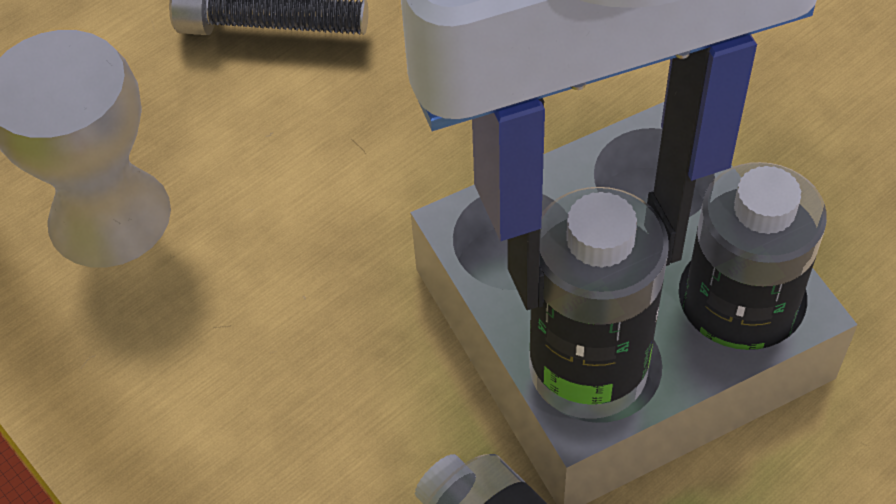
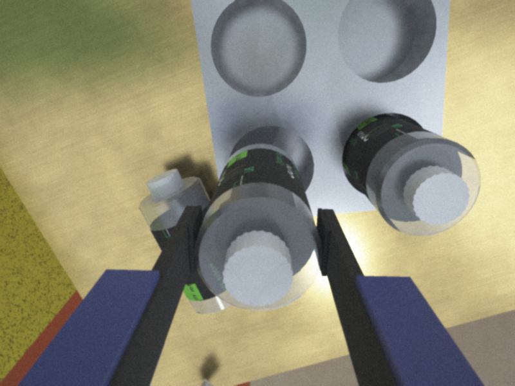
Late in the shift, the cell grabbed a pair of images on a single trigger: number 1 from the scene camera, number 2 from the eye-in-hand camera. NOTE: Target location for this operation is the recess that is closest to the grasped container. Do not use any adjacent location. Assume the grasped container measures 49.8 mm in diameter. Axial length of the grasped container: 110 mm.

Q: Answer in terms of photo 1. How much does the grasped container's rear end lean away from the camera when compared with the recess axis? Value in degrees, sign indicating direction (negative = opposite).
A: 0
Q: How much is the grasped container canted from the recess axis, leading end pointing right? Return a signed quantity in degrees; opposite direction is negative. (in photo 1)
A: 0
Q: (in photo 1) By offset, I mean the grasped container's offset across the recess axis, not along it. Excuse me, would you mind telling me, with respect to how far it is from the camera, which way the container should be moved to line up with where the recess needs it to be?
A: Farther from the camera
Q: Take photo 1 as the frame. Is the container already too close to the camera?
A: Yes
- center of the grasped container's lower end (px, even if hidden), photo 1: [588, 367]
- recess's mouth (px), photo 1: [596, 363]
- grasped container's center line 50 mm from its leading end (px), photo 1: [594, 306]
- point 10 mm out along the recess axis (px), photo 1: [597, 352]
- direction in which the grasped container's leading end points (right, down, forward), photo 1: [0.04, 0.55, 0.84]
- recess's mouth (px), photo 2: [271, 168]
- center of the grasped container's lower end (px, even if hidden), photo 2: [260, 181]
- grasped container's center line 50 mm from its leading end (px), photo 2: [259, 211]
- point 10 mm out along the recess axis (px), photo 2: [271, 173]
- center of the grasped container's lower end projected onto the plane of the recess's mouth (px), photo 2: [260, 176]
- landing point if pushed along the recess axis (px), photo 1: [587, 379]
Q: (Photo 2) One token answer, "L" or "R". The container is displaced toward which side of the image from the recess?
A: L
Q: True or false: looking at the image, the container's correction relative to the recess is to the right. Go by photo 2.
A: True
